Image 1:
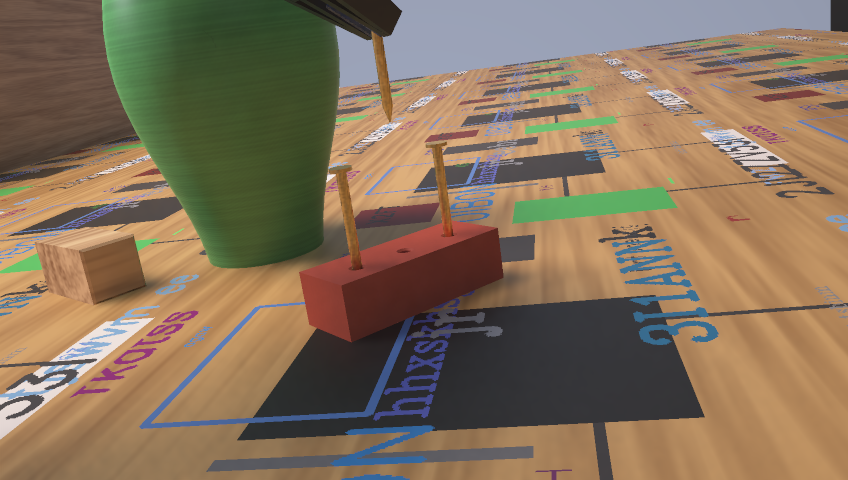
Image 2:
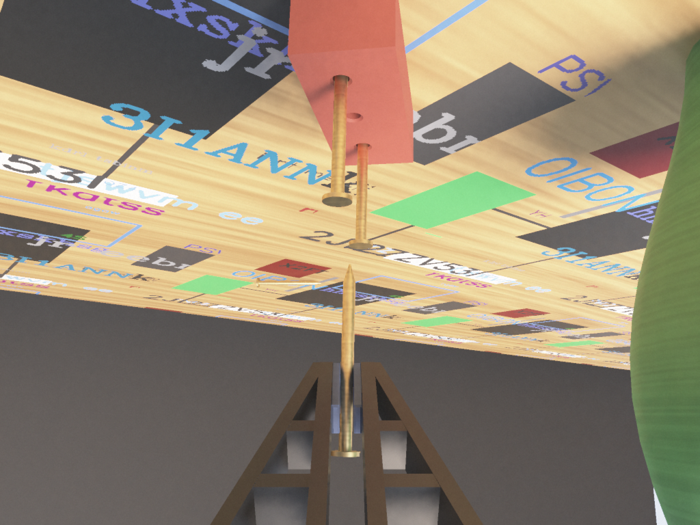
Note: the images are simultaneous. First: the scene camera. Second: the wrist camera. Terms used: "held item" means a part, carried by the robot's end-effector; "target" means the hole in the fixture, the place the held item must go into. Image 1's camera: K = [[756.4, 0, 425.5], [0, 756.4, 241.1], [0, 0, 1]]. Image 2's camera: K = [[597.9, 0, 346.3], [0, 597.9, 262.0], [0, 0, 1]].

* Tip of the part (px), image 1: [390, 122]
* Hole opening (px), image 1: [405, 250]
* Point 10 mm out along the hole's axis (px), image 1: [400, 218]
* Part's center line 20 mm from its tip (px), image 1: [379, 50]
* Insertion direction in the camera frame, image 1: [0.14, 0.95, 0.27]
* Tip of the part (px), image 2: [349, 264]
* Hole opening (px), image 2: [353, 117]
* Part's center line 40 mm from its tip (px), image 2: [345, 436]
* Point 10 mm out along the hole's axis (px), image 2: [352, 153]
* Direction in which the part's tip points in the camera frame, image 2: [0.03, -0.97, 0.25]
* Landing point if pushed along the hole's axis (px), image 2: [353, 120]
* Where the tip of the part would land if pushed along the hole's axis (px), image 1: [409, 248]
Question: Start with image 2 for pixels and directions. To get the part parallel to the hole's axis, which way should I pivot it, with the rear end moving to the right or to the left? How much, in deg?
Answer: 0 deg
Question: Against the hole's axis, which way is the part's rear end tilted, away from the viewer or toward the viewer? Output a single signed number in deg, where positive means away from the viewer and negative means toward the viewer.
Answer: 0
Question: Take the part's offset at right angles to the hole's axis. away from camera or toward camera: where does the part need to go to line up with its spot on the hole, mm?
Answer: toward camera, 1.6 mm
